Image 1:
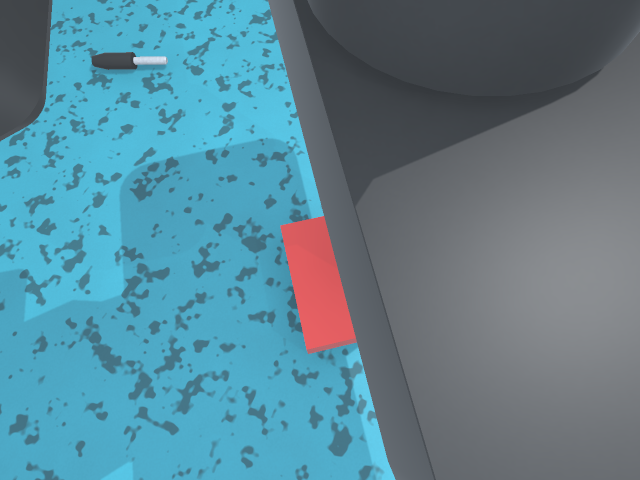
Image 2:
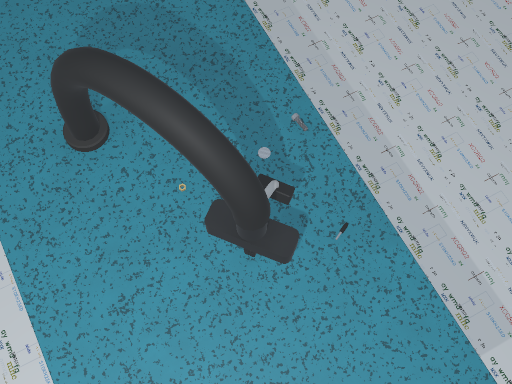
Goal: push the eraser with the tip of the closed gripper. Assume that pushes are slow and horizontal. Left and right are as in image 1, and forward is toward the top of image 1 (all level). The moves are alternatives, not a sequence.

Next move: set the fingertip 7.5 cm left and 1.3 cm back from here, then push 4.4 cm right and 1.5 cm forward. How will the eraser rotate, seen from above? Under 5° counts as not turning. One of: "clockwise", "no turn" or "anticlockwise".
clockwise

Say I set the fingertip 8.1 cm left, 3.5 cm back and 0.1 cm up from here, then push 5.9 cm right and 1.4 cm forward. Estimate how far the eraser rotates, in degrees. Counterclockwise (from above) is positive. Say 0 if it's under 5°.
41

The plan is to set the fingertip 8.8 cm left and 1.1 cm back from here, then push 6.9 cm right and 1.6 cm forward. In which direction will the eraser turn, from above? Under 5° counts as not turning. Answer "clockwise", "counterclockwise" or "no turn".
clockwise

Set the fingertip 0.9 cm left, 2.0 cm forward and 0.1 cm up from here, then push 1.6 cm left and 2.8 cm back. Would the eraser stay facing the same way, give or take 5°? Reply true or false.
false

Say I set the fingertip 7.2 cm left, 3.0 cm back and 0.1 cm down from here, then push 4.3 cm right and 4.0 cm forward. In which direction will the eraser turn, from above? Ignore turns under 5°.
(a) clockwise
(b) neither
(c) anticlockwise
a

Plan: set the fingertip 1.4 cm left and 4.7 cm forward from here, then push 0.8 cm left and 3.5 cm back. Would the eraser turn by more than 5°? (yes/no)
no

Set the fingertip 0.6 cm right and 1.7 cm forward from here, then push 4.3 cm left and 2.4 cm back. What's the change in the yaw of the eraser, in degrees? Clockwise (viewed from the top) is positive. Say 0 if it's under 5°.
-48

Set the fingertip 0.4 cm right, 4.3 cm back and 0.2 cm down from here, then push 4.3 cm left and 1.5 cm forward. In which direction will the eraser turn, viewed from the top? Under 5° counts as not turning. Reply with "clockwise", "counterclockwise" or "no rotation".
clockwise
